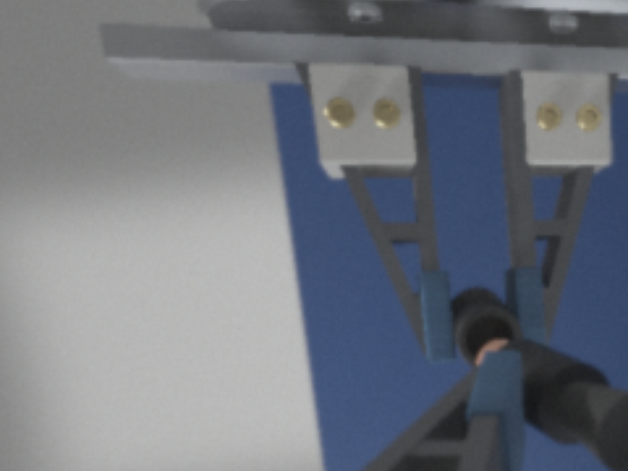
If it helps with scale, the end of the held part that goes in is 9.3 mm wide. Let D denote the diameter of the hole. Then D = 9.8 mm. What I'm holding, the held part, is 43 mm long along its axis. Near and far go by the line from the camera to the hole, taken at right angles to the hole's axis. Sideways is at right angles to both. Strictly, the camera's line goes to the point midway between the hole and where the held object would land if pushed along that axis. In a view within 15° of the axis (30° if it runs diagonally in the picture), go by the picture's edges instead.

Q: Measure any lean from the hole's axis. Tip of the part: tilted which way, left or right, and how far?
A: 16° to the left
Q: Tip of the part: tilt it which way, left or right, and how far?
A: 16° to the right
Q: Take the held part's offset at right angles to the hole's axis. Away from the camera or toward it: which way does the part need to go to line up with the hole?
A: toward
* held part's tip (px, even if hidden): (498, 363)
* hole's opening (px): (490, 340)
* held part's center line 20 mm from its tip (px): (550, 391)
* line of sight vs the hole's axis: 16°
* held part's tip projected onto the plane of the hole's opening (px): (492, 351)
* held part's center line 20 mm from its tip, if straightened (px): (516, 397)
